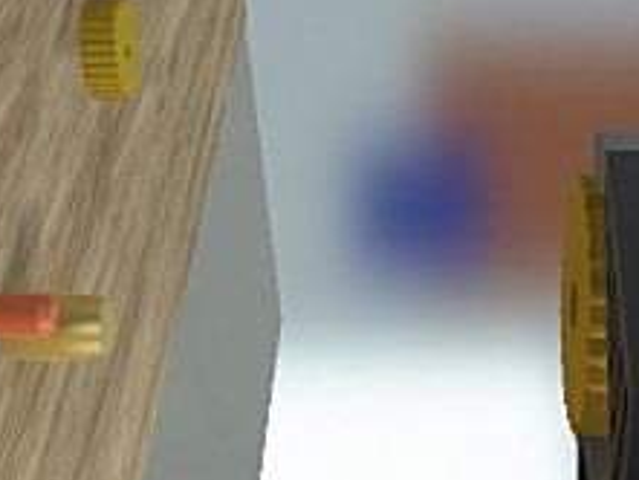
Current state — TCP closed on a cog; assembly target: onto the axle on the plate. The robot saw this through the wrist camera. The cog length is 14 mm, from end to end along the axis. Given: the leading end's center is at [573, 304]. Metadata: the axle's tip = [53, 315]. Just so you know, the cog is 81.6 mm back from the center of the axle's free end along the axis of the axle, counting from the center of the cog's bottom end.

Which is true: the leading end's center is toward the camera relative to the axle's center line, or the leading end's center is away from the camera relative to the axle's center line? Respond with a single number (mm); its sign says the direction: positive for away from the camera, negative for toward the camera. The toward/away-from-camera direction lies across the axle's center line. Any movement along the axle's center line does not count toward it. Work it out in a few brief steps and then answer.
Leading end at [573, 304], axle at [53, 315]
Gap along the axis ≈ 81.6 mm
Pushed straight on, it lands at [48, 304]
Its miss has a component of 5.4 px toward the camera
Scale that way ≈ 2.15 px/mm
Offset = 5.4 / 2.15 = 2.5 mm
Answer: -2.5
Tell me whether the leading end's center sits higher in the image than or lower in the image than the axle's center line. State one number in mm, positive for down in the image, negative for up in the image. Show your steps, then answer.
Leading end at [573, 304], axle at [53, 315]
Gap along the axis ≈ 81.6 mm
Pushed straight on, it lands at [48, 304]
Its miss has a component of 10.5 px up in the image
Scale that way ≈ 6.39 px/mm
Offset = 10.5 / 6.39 = 1.6 mm
Answer: -1.6
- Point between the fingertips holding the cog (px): [619, 281]
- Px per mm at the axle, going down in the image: 6.3
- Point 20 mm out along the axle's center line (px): [180, 315]
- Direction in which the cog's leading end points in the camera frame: [-1.00, -0.01, 0.02]
